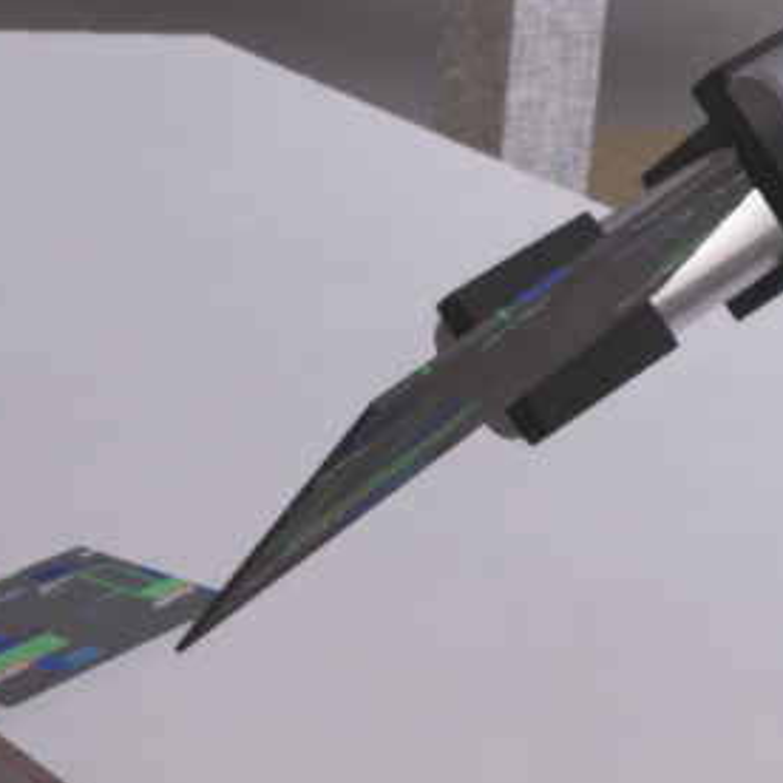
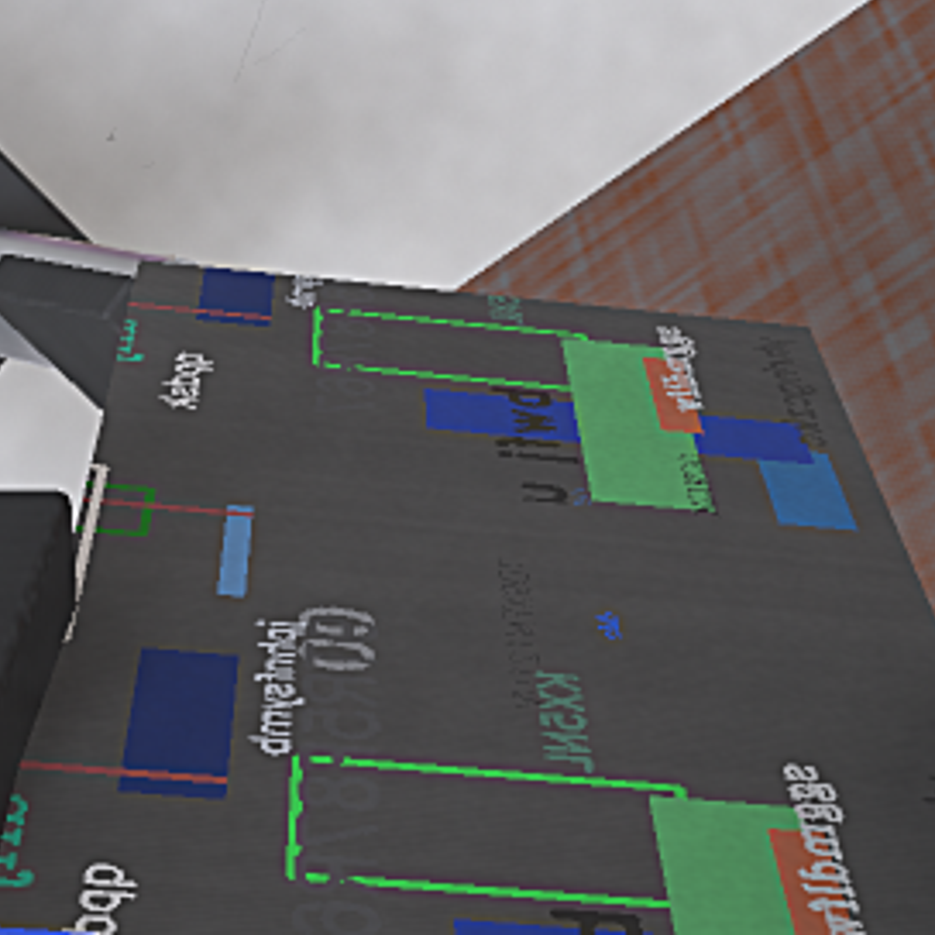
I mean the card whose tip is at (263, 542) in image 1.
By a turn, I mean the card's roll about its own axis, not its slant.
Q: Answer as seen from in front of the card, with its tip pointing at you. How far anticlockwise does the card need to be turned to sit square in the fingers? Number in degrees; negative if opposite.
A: -8
